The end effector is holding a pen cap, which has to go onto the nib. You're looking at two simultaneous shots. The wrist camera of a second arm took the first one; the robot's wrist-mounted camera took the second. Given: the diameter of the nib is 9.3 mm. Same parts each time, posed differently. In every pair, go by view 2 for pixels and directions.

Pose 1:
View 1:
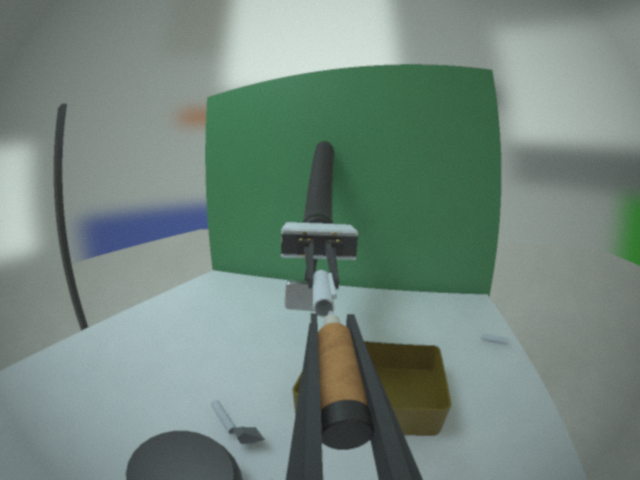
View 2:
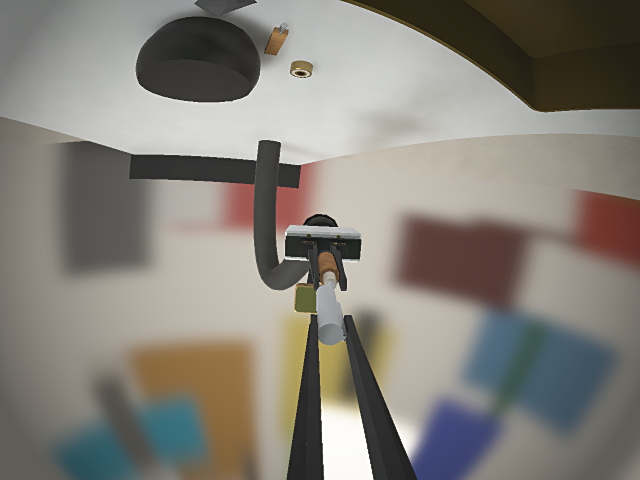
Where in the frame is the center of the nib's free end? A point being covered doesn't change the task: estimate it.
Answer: (331, 289)

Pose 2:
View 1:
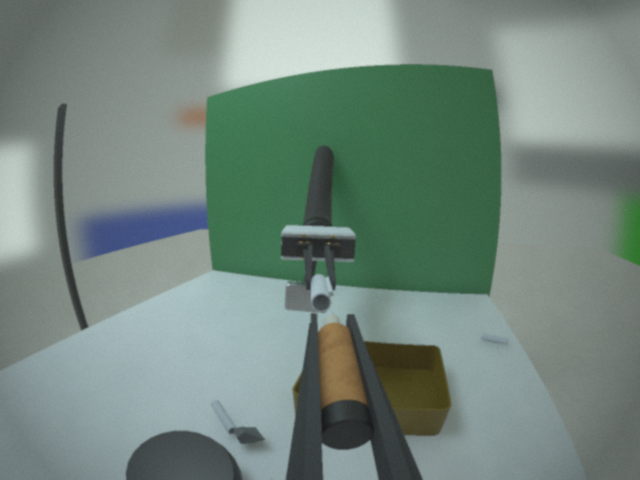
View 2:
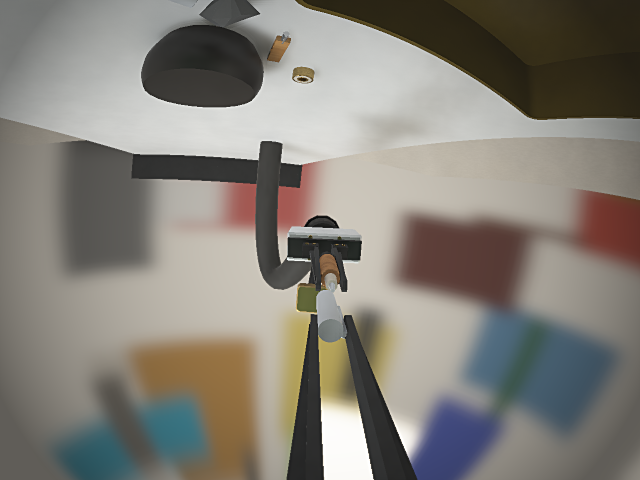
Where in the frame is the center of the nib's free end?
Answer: (332, 290)

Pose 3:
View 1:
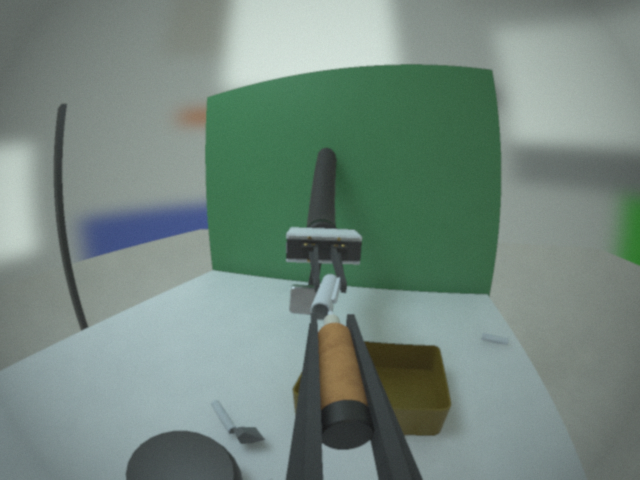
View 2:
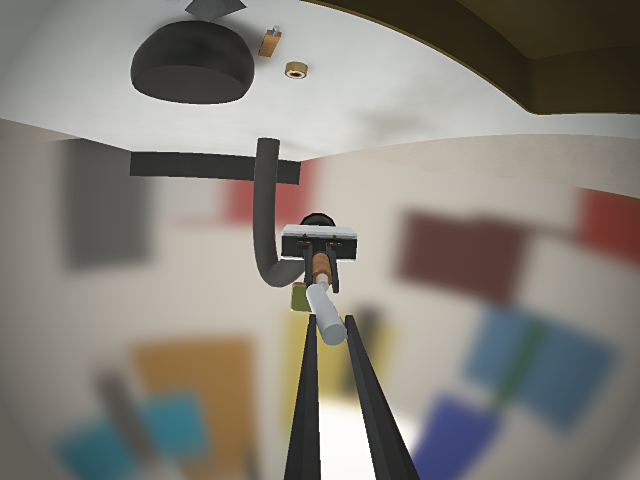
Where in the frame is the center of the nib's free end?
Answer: (323, 292)

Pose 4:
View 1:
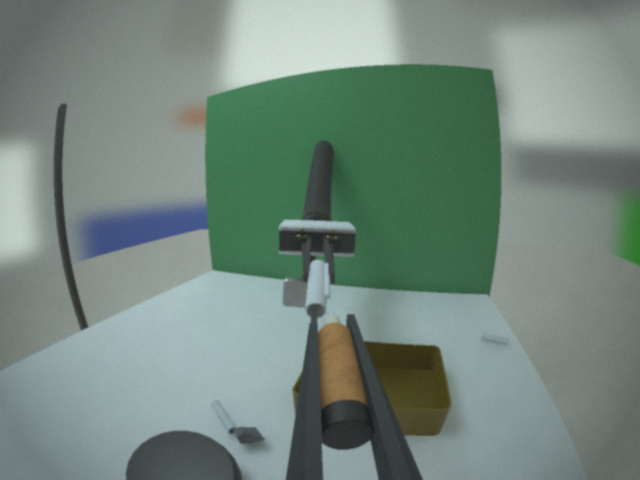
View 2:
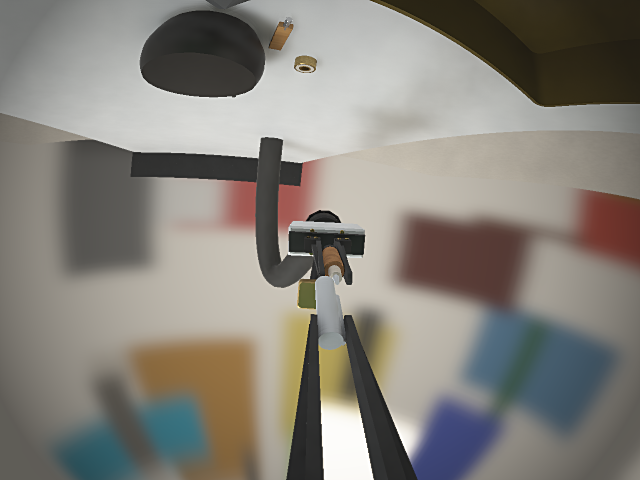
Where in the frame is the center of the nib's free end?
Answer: (337, 282)
